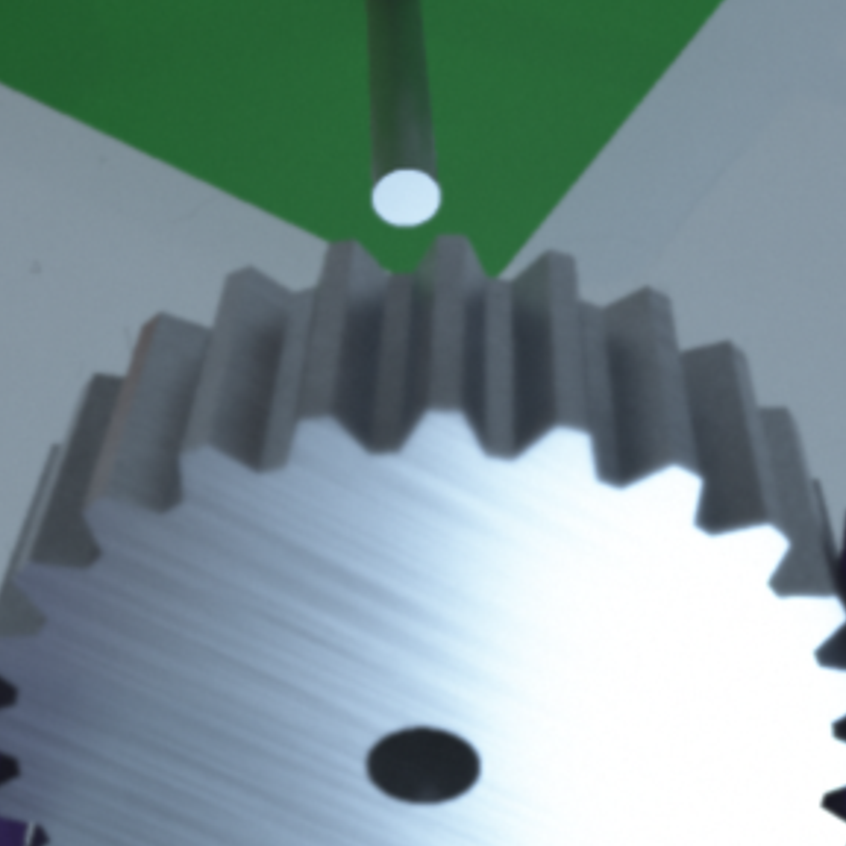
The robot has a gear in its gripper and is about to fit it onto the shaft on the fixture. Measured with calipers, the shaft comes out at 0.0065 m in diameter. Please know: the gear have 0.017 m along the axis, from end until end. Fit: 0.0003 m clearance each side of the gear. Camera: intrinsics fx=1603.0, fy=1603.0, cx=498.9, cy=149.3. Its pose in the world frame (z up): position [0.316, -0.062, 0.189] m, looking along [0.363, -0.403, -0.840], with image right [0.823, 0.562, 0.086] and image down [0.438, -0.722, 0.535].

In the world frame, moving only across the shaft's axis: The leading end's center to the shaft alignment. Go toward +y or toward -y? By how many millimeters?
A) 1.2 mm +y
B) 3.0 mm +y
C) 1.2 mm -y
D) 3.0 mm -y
D
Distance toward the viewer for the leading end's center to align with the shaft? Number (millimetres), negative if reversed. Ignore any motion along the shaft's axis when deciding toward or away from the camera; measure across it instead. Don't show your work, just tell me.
-3.5
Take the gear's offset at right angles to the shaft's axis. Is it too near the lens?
Yes
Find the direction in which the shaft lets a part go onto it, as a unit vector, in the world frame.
[0.00, 0.00, -1.00]
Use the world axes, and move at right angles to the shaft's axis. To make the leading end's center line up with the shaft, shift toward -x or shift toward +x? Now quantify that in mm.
1.9 mm +x
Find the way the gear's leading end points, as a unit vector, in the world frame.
[0.10, 0.01, -1.00]
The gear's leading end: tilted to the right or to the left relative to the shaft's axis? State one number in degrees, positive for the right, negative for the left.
5
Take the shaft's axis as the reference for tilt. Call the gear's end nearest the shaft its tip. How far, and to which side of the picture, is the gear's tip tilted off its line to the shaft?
5° to the right
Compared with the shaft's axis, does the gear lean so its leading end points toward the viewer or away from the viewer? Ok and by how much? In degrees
3 degrees away
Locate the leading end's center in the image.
(433, 563)
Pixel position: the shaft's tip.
(406, 198)
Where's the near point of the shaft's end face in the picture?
(404, 170)
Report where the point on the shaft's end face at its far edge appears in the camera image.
(408, 225)
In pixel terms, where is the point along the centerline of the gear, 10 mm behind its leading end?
(427, 676)
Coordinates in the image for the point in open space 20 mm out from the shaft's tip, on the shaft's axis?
(415, 328)
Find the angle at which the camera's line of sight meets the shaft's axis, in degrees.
34
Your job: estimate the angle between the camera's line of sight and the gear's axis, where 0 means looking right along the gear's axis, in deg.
44
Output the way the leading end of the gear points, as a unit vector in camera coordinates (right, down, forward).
[0.00, -0.50, 0.87]
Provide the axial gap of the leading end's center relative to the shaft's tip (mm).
50.3
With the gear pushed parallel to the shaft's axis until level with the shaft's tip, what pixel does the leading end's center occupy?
(406, 167)
